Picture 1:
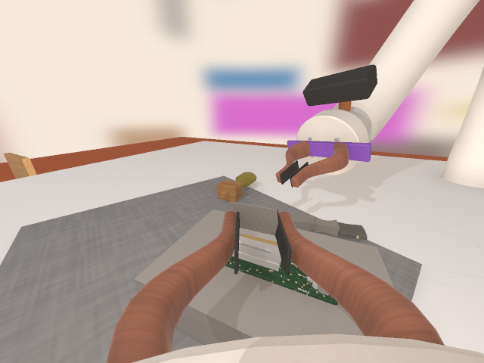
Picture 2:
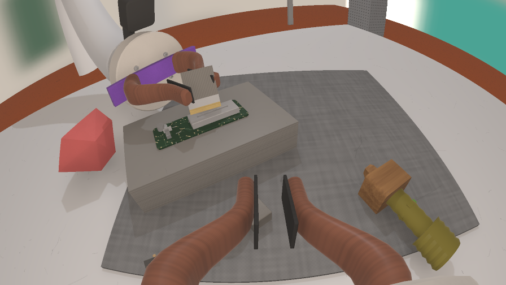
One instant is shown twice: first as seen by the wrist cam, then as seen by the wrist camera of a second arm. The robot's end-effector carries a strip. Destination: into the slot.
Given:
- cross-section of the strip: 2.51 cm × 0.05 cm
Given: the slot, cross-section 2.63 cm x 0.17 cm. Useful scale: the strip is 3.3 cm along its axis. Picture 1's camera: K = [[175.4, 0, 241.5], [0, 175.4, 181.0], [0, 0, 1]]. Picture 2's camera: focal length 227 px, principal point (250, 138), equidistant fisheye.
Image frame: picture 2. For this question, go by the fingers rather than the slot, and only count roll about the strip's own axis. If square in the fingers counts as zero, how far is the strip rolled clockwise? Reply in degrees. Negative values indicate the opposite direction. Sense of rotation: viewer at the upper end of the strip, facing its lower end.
22

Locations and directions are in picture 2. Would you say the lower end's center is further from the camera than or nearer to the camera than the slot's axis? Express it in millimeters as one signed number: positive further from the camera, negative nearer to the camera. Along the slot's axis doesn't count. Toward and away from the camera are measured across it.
-3.5

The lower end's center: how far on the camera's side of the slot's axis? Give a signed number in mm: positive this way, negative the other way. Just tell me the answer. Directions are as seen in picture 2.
3.5

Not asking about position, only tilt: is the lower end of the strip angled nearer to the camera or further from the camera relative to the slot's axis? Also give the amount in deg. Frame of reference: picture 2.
21 degrees nearer

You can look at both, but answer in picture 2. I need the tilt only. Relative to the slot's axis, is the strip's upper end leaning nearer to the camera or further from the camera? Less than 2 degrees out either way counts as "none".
further

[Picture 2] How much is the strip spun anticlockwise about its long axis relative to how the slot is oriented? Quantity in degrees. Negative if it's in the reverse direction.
-1

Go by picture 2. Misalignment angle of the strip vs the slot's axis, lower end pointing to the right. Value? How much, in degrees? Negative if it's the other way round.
1

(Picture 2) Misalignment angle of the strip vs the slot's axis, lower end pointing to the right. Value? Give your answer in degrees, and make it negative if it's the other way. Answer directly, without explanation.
1

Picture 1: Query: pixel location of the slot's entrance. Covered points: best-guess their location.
(250, 246)

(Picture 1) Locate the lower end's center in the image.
(260, 241)

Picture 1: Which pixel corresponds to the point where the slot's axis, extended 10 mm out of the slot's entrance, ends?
(250, 233)

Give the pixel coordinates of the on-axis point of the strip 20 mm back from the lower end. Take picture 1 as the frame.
(255, 221)

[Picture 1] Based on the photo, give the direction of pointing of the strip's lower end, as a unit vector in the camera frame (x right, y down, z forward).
[0.19, 0.76, 0.62]

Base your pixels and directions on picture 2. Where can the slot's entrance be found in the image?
(212, 111)

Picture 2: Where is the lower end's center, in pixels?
(206, 110)

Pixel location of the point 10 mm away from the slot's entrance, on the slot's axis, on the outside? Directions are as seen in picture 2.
(210, 100)

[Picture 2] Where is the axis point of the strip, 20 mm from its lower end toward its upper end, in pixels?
(200, 85)

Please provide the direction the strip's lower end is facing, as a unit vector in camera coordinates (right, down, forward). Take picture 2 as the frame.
[0.19, 0.92, 0.35]

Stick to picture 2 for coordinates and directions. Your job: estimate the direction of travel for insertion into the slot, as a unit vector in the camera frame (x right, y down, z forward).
[0.08, 0.76, 0.65]

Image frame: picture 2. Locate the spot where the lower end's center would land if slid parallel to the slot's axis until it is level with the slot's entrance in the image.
(207, 114)

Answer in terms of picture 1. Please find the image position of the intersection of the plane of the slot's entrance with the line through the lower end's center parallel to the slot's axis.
(260, 246)

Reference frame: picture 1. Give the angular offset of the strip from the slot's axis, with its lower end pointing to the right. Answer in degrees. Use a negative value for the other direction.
9

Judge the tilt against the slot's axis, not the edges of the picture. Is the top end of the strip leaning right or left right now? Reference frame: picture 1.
Left
